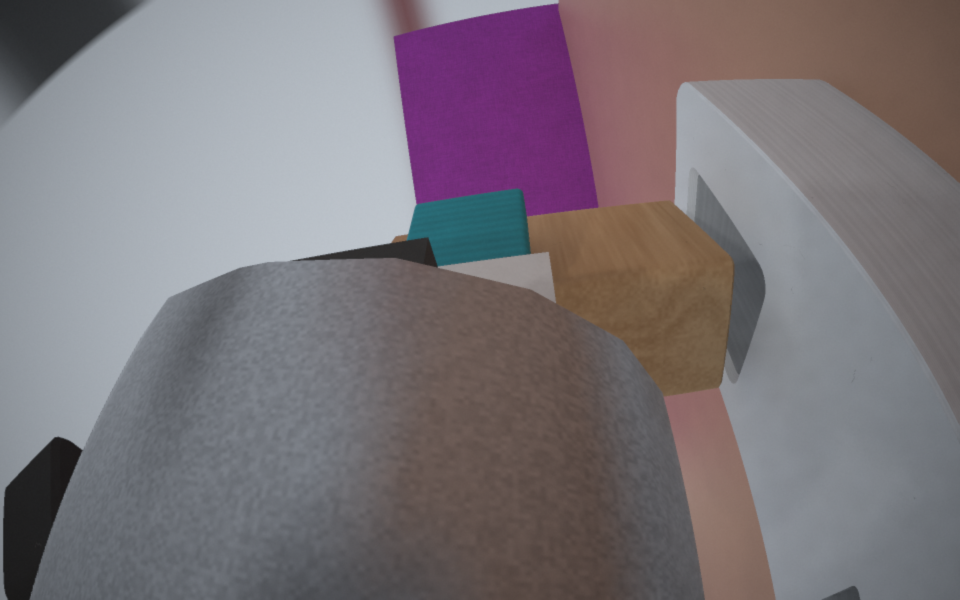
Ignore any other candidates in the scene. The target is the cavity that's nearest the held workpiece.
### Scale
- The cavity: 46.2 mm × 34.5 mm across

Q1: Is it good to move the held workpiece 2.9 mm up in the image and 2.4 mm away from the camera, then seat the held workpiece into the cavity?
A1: No. Roll the held workpiece 16.5° clockwise, as seen from its tail end. Then make that move, and push it straight in.
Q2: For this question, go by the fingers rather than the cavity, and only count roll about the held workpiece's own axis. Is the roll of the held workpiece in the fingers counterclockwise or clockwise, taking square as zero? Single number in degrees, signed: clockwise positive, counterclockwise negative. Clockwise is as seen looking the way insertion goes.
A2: -16.5
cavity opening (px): (715, 271)
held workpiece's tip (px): (696, 285)
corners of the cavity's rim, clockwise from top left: (691, 170), (763, 281), (732, 380), (684, 264)
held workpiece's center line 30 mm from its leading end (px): (582, 299)
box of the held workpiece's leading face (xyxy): [670, 200, 735, 387]
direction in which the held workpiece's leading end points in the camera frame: [0.98, -0.12, -0.15]
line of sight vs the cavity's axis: 69.6°
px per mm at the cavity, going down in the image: 3.8
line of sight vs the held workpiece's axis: 71.2°
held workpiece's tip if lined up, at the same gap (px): (692, 274)
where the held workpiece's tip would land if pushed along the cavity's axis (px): (720, 281)
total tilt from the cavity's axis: 1.4°
